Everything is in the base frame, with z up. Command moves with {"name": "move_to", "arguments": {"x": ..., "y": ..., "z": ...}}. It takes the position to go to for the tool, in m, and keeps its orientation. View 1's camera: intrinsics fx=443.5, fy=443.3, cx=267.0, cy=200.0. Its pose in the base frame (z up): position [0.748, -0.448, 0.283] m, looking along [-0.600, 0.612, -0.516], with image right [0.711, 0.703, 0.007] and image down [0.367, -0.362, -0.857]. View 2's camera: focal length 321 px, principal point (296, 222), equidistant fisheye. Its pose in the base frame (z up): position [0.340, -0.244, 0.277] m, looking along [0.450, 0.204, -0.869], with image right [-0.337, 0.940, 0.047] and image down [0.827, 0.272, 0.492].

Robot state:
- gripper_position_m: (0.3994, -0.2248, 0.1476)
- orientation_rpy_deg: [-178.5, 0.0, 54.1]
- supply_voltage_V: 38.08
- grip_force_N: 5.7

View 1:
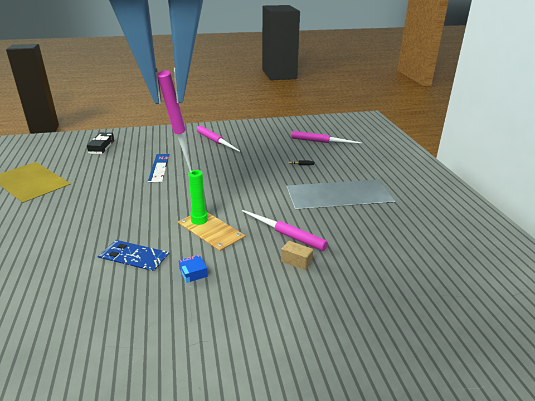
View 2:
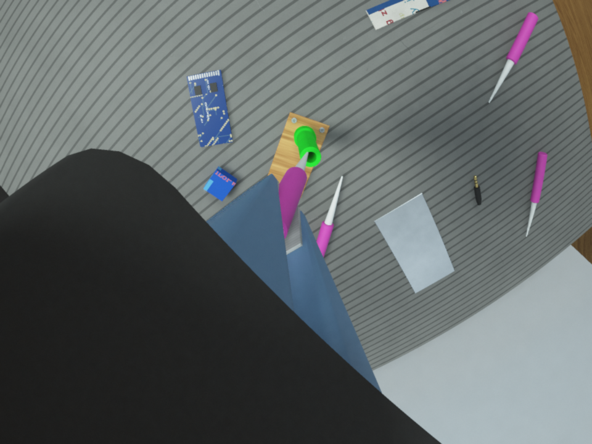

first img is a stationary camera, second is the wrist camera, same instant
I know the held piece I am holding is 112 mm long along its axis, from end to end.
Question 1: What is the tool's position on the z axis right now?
0.1476
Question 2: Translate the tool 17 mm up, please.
{"name": "move_to", "arguments": {"x": 0.3994, "y": -0.2248, "z": 0.1646}}
